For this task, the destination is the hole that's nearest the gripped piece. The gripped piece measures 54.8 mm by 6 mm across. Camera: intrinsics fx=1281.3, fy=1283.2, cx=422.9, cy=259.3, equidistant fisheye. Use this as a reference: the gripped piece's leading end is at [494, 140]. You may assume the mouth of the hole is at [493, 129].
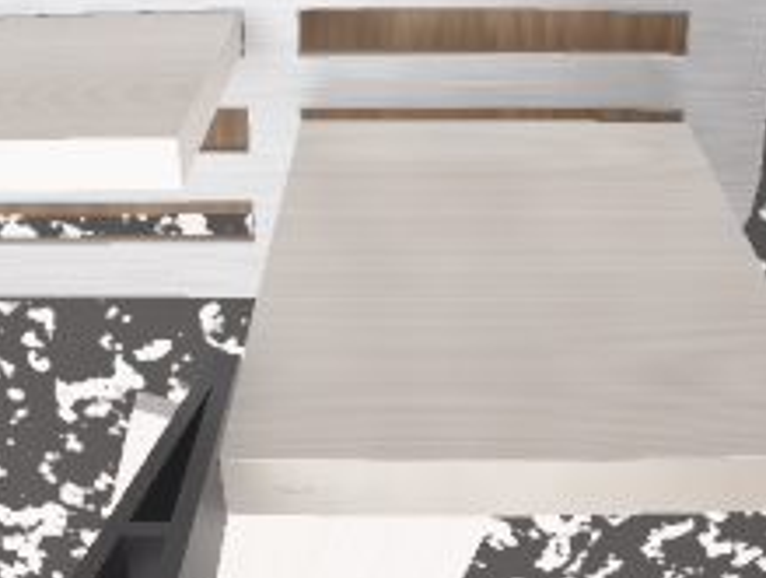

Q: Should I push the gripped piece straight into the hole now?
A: Yes. It's lined up and straight, so guide it straight in.
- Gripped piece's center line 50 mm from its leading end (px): [518, 311]
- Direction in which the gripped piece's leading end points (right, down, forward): [0.00, -0.45, 0.89]
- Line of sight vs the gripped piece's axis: 21°
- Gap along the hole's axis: 4.3 mm
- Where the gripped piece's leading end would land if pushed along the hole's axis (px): [493, 129]
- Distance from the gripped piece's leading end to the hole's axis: 0.1 mm
